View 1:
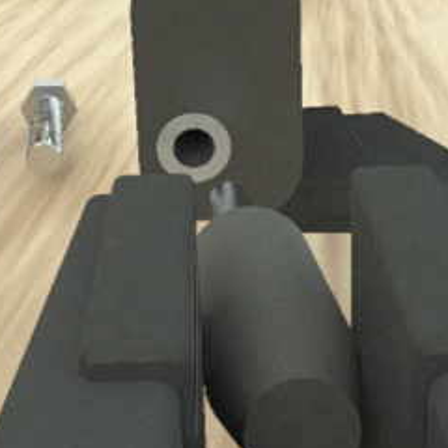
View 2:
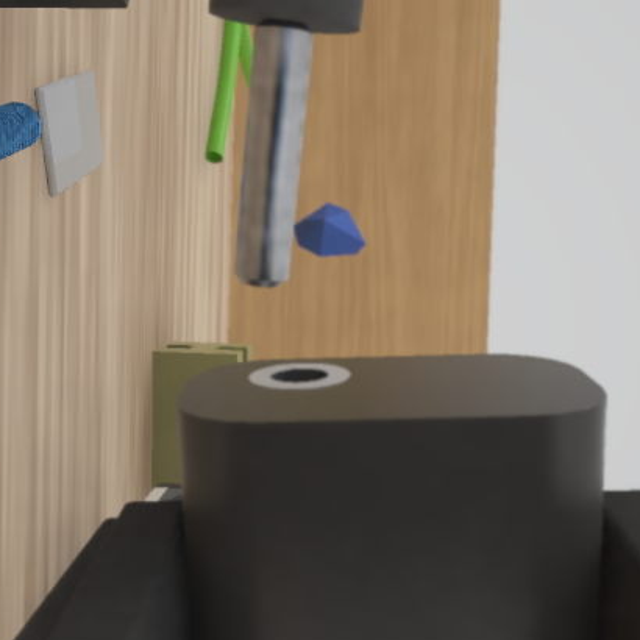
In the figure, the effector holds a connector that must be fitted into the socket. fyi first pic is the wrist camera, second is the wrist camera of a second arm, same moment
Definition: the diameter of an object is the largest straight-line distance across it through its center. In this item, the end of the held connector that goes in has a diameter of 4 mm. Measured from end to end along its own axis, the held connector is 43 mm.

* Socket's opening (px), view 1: (193, 147)
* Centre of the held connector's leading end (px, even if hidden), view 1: (228, 199)
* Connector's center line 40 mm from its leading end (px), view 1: (293, 404)
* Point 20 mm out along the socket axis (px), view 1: (201, 237)
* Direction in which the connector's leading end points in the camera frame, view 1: [-0.05, -0.11, 0.99]
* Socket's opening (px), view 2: (299, 375)
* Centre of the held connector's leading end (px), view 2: (260, 283)
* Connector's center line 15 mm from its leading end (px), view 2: (280, 68)
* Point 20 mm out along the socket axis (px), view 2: (290, 110)
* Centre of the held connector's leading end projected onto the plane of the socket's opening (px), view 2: (264, 387)
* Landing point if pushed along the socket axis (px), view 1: (223, 168)
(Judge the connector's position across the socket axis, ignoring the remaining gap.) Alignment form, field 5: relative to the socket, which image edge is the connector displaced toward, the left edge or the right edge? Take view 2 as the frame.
Left edge
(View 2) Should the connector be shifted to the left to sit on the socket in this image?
No
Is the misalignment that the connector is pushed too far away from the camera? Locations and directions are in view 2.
No
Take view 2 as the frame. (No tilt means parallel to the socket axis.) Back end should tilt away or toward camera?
away
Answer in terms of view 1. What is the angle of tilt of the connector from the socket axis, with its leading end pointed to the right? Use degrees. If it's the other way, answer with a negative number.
-3
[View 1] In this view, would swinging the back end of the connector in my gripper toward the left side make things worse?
No
